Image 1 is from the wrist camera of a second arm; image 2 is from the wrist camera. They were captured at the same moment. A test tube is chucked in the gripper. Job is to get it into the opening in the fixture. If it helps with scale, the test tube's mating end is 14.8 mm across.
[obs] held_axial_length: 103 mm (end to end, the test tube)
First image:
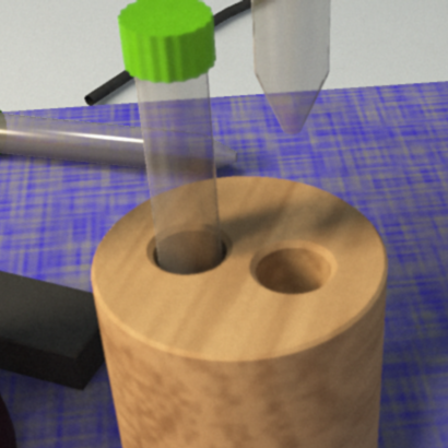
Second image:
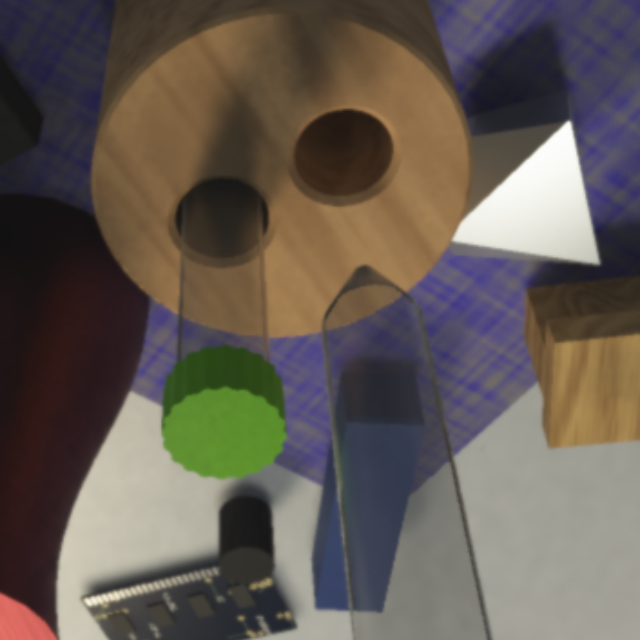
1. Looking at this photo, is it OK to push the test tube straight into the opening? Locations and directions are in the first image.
Yes. It's lined up and straight, so guide it straight in.
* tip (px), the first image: (291, 129)
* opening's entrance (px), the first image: (293, 266)
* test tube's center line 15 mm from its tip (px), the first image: (291, 61)
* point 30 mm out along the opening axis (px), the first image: (290, 152)
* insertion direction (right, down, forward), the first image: [-0.01, 0.74, 0.67]
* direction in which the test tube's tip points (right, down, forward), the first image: [-0.02, 0.75, 0.66]
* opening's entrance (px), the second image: (344, 157)
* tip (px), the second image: (364, 275)
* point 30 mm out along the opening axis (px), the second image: (359, 255)
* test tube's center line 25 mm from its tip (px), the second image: (380, 378)
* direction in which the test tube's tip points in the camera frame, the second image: [0.04, -0.64, 0.77]
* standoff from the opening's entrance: 35.6 mm
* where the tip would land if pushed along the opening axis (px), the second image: (345, 156)
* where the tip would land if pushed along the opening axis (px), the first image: (294, 266)
